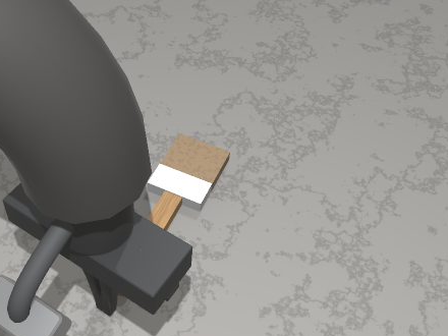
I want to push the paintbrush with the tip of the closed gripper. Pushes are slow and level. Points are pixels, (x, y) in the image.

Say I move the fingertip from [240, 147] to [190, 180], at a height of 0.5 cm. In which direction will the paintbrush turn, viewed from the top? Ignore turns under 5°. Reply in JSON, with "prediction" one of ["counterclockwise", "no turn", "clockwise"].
{"prediction": "no turn"}
